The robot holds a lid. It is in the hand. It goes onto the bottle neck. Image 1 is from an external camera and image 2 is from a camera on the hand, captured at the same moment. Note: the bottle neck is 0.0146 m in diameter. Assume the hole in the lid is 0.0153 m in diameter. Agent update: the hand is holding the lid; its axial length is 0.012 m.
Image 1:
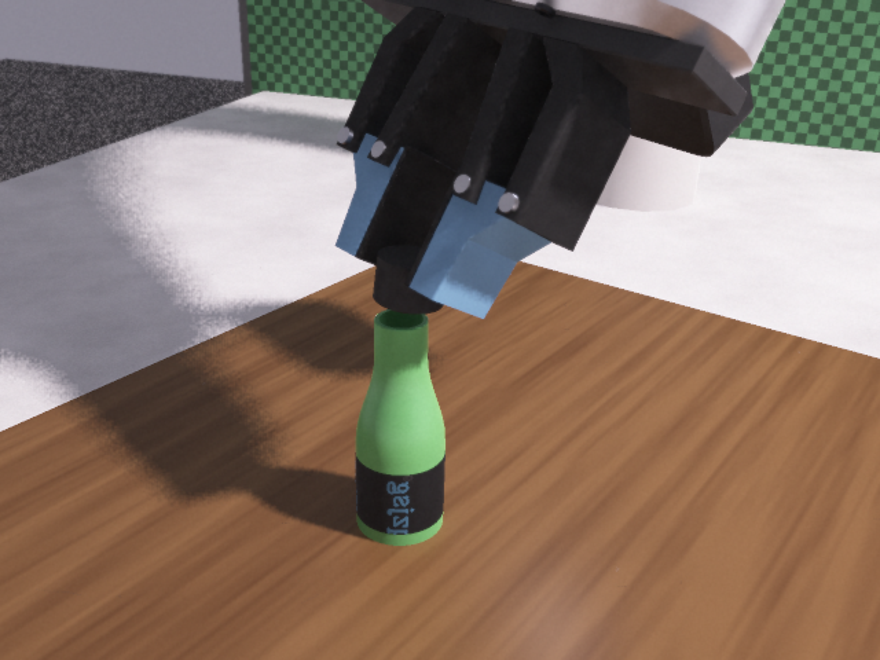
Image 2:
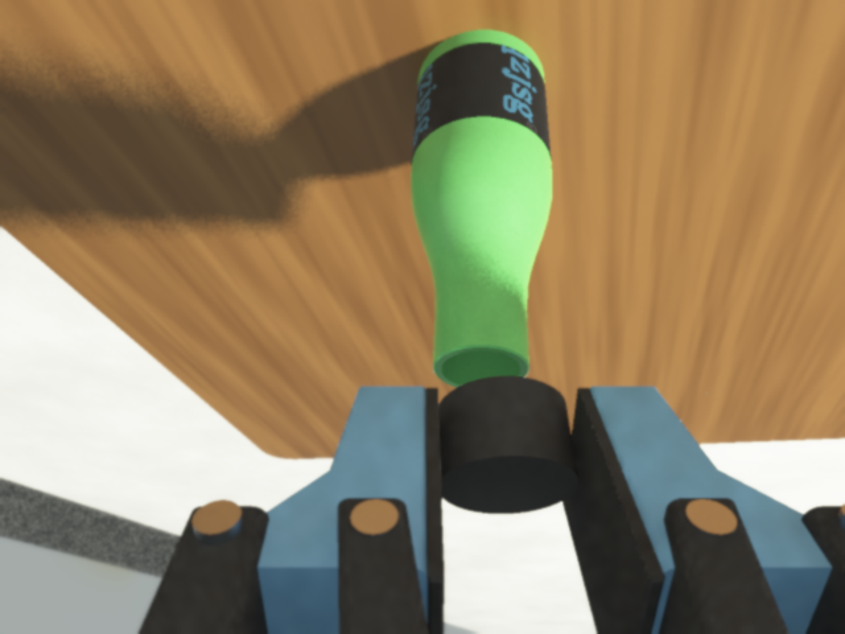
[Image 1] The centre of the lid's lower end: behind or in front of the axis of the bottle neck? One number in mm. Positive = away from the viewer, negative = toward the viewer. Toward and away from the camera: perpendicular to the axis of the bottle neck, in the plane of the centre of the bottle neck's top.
-2.3
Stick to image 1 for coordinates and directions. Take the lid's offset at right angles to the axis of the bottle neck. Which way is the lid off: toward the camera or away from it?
Toward the camera, 2.3 mm.
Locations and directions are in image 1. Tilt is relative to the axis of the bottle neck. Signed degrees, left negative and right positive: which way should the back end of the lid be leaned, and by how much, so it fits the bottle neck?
-6.4°
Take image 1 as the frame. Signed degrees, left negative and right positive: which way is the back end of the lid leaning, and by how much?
+6.4°
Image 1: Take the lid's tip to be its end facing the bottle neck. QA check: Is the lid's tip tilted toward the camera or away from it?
The tip is tilted 1.8° toward the camera.
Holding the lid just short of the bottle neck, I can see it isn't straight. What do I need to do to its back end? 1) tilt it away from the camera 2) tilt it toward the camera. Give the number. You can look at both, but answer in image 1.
2
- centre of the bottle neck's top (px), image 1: (401, 318)
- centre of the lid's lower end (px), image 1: (408, 300)
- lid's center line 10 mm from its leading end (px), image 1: (412, 264)
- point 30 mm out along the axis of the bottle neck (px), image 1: (402, 211)
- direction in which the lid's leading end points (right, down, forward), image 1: [-0.13, 0.91, 0.40]
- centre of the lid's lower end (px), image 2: (500, 410)
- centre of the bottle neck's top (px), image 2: (480, 370)
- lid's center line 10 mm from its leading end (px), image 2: (506, 473)
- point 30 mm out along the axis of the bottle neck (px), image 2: (481, 580)
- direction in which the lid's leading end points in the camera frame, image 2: [0.00, -0.78, 0.62]
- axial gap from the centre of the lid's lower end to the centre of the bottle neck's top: 6.4 mm
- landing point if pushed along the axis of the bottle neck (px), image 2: (500, 371)
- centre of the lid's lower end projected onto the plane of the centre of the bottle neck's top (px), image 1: (408, 322)
